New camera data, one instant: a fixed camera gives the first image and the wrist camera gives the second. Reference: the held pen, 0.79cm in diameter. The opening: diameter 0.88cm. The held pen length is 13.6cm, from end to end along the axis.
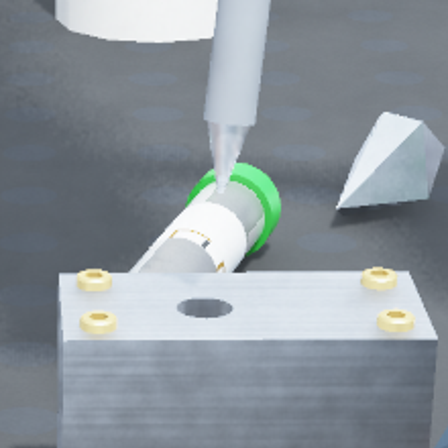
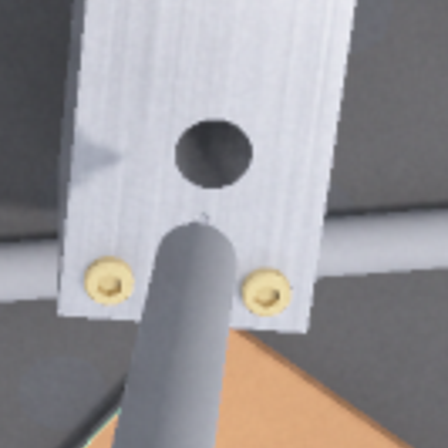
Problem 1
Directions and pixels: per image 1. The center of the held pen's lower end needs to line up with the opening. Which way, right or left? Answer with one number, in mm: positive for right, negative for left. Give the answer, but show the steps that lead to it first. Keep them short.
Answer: Leading end at (220, 193), opening at (204, 307)
Gap along the axis ≈ 17.8 mm
Pushed straight in, it lands at (216, 301)
Its miss has a component of 11.2 px right
Scale that way ≈ 6.45 px/mm
Offset = 11.2 / 6.45 = 1.7 mm
Answer: -1.7
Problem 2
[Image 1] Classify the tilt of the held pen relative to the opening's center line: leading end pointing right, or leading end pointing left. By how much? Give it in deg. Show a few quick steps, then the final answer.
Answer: Leading end at (220, 193)
20 mm back along its center line: (236, 62)
If it were straight, that would be at (224, 65)
The difference has a component of 11.4 px right
At about 6.69 px/mm, that's 11.4 / 6.69 = 1.7 mm
Its tail end leans asin(1.7 / 20) = 5° that way, so its leading end points left
Answer: Left, 5°
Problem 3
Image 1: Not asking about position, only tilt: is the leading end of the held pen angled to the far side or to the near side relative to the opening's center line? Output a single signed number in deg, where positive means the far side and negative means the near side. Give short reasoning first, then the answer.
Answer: If it were straight, the held pen would be seen about 72° from end-on
It's seen about 81° from end-on
Its tail end leans 81 - 72 = 9° to the far side, so its leading end points to the near side
Answer: -9
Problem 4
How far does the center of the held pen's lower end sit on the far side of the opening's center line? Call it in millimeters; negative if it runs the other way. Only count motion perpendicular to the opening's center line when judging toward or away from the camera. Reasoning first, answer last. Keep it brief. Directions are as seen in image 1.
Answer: Image 1: leading end at (220, 193), opening at (204, 307)
Image 2: leading end at (204, 216), opening at (213, 154)
Let g be the gap along the axis, d the offset away from image 1's camera, and s the offset to the right in image 1
s ≈ 1.7 mm
In image 1 it looks 17.6 mm out along the axis: 0.93 g + 0.36 d = 17.6
In image 2 it looks -2.0 mm across the axis (right is positive): -0.94 d + 0.34 s = -2.0
Solving: g = 17.9 mm, d = 2.7 mm
Answer: 2.7
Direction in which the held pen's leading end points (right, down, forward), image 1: [-0.09, 0.96, 0.28]
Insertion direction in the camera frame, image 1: [0.02, 0.91, 0.42]
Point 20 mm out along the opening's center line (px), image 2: (228, 245)
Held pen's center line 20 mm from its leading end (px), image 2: (189, 301)
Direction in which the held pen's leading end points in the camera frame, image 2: [0.15, -0.22, 0.96]
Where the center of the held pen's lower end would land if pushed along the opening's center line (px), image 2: (192, 136)
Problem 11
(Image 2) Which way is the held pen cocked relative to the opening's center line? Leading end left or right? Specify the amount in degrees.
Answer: Right, 7°
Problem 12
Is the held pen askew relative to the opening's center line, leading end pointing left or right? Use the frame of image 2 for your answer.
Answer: Right
